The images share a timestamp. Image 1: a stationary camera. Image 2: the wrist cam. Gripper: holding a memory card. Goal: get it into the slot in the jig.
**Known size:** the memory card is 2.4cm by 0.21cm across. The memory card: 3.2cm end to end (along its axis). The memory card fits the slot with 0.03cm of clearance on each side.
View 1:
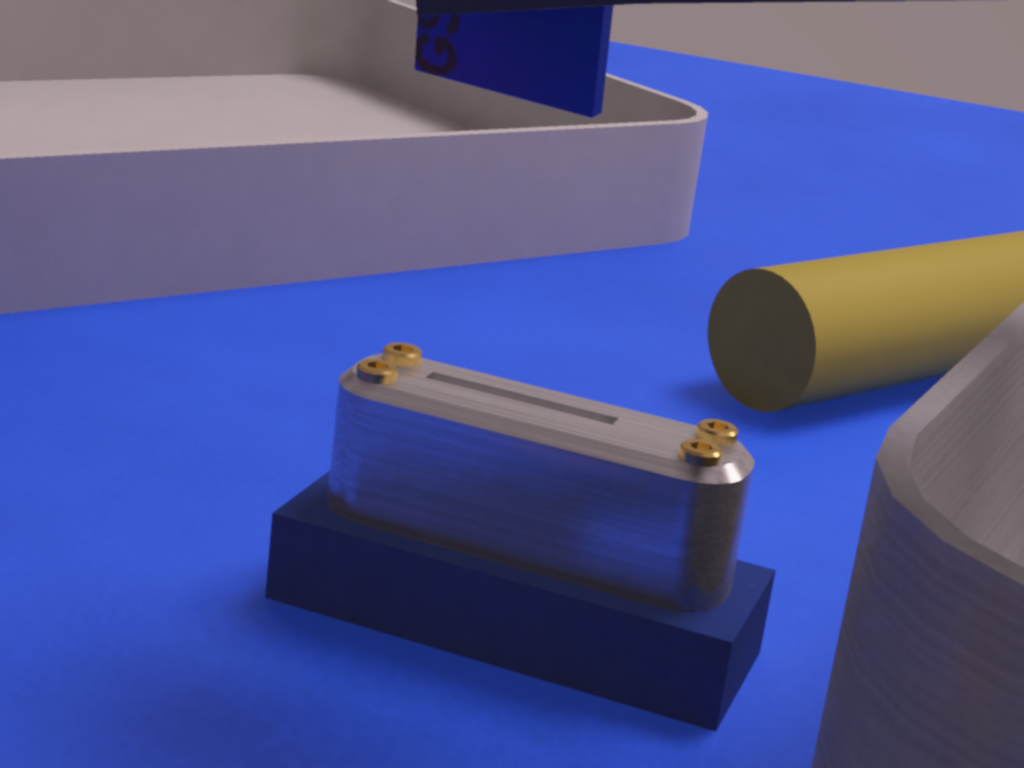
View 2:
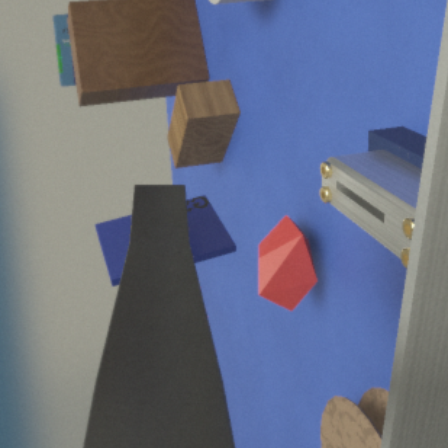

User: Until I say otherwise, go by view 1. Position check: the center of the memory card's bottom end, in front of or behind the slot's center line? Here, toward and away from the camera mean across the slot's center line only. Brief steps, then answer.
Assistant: View 1: leading end at (505, 92), slot at (521, 397)
View 2: leading end at (220, 221), slot at (358, 200)
Let g be the gap along the axis, d the offset away from view 1's camera, and s the offset to the right in view 1
s ≈ -6.4 mm
In view 1 it looks 34.5 mm out along the axis: 0.94 g + 0.35 d + 0.01 s = 34.5
In view 2 it looks -0.2 mm across the axis (down is positive): -0.99 d + 0.13 s = -0.2
Solving: g = 37.0 mm, d = -0.6 mm
Answer: in front
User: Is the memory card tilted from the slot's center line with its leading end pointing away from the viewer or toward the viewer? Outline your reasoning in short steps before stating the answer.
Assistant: If it were straight, the memory card would be seen about 79° from end-on
It's seen about 72° from end-on
Its rear end leans 79 - 72 = 7° toward the viewer, so its leading end points away from the viewer
Answer: away
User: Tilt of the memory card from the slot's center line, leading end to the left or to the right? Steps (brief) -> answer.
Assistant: Leading end at (505, 92)
10 mm back along its center line: (513, 6)
If it were straight, that would be at (516, 4)
The difference has a component of 3.2 px to the left
At about 8.88 px/mm, that's 3.2 / 8.88 = 0.4 mm
Its rear end leans asin(0.4 / 10) = 2° that way, so its leading end points to the right
Answer: right
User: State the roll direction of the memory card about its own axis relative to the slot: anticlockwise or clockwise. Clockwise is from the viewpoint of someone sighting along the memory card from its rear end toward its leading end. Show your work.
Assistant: Across its leading end, its midline runs from (419, 68) to (596, 116)
Matched to the slot, that would run from (410, 72) to (604, 111)
So it's rolled about 10° clockwise
Answer: clockwise
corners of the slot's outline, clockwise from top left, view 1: (424, 377), (433, 371), (619, 418), (612, 424)
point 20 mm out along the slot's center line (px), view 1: (542, 240)
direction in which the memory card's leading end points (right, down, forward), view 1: [-0.08, 0.89, 0.45]
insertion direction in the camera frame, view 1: [-0.12, 0.93, 0.35]
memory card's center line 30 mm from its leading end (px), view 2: (110, 251)
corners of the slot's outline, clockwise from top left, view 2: (336, 180), (384, 213), (384, 223), (336, 188)
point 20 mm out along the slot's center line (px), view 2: (289, 211)
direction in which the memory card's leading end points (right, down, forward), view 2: [0.96, -0.23, 0.17]
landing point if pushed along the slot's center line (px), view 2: (347, 201)
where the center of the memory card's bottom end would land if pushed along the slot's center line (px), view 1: (468, 392)
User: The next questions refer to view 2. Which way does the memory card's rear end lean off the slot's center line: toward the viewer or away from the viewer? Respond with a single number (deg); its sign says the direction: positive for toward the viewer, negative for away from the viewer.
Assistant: -3
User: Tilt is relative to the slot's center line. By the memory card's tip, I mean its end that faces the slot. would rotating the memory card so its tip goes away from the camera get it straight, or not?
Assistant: yes
